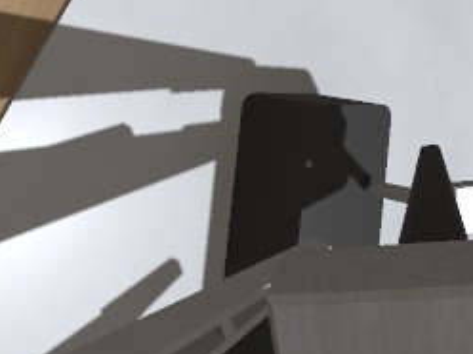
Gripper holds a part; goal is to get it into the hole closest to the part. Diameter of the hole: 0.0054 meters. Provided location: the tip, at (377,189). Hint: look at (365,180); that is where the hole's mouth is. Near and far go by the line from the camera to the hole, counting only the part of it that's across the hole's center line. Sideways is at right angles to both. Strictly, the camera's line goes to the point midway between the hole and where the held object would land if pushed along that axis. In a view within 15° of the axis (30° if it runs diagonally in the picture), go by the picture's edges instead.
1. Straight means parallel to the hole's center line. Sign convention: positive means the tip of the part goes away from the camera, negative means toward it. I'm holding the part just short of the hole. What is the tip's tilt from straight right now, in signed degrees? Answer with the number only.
17
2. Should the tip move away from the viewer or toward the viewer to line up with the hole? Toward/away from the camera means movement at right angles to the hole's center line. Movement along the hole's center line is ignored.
Toward
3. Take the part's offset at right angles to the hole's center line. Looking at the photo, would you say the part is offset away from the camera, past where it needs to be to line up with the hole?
Yes
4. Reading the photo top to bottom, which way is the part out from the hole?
Toward the bottom
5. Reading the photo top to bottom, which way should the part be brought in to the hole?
Toward the top
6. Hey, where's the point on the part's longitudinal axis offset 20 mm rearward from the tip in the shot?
(412,196)
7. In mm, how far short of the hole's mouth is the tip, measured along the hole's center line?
5 mm
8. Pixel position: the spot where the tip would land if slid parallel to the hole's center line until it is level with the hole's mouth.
(368,186)
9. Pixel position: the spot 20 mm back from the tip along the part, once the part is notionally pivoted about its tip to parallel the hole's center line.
(424,202)
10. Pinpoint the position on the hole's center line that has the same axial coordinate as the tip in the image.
(375,183)
